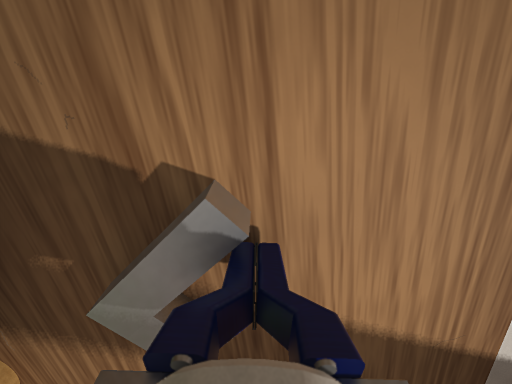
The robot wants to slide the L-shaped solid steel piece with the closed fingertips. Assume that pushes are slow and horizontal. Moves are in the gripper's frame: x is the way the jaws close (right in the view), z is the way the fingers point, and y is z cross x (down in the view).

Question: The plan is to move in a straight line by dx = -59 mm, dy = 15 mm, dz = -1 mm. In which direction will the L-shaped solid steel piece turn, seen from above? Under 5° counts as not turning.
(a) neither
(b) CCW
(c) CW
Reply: b

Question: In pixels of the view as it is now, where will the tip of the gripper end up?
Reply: [138, 282]
